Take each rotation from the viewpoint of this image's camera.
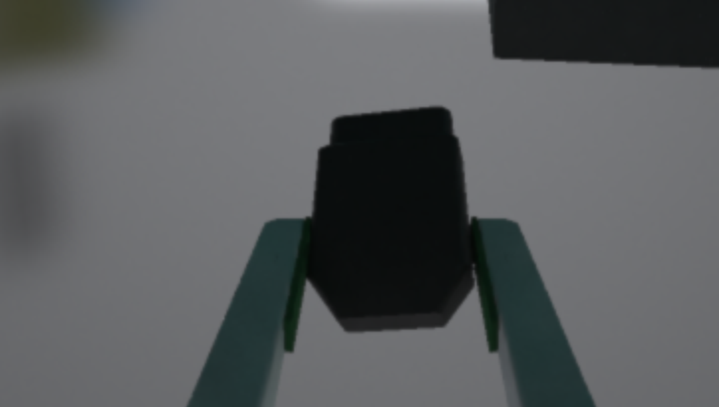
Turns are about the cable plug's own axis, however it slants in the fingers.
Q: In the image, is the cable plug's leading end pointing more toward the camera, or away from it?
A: away

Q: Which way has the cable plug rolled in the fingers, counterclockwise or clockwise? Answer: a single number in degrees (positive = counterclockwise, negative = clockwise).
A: 11
